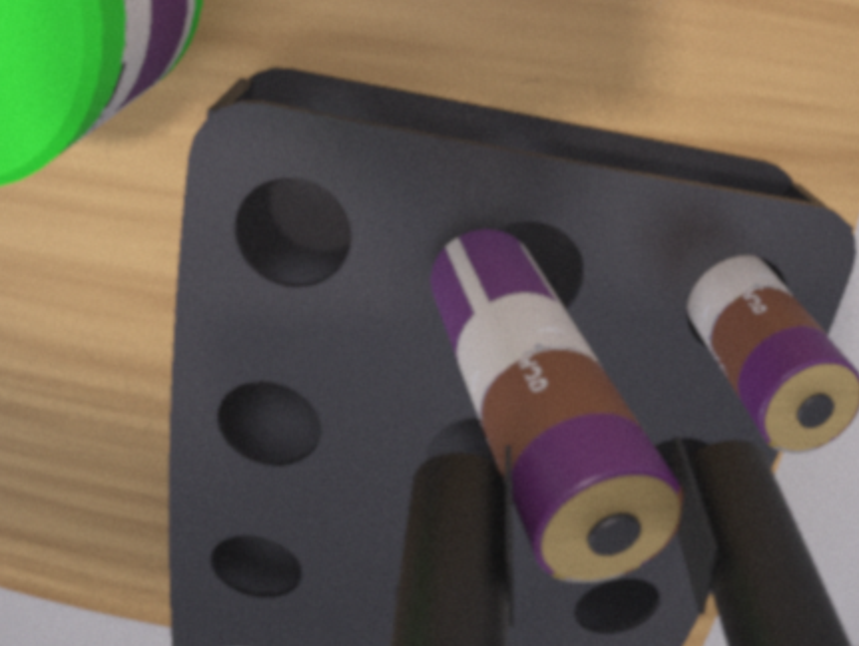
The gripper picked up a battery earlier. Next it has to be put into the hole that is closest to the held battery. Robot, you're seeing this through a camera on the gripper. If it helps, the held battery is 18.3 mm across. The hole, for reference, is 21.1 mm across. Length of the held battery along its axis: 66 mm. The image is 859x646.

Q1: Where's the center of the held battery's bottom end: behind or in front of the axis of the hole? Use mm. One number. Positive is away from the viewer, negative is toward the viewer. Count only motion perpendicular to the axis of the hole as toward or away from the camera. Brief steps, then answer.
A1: Tip at (481, 275), hole at (526, 275)
Gap along the axis ≈ 1.5 mm
Pushed straight in, it lands at (480, 271)
Its miss has a component of 12.5 px toward the viewer
Scale that way ≈ 4.98 px/mm
Offset = 12.5 / 4.98 = 2.5 mm
Answer: -2.5

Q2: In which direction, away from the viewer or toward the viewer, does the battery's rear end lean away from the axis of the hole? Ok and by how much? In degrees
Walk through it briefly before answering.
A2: Tip at (481, 275)
50 mm back along its center line: (570, 451)
If it were straight, that would be at (507, 448)
The difference has a component of 19.8 px away from the viewer
At about 6.11 px/mm, that's 19.8 / 6.11 = 3.2 mm
Its rear end leans asin(3.2 / 50) = 4° that way, so its tip points toward the viewer
Answer: Away, 4°

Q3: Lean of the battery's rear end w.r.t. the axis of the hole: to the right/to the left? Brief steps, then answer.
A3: Tip at (481, 275)
50 mm back along its center line: (570, 451)
If it were straight, that would be at (507, 448)
The difference has a component of 61.6 px to the right
At about 8.04 px/mm, that's 61.6 / 8.04 = 7.7 mm
Its rear end leans asin(7.7 / 50) = 9° that way, so its tip points to the left
Answer: Right
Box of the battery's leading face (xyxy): [430, 228, 530, 320]
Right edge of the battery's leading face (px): (530, 261)
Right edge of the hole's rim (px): (583, 263)
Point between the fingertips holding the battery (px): (592, 474)
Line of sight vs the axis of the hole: 27°
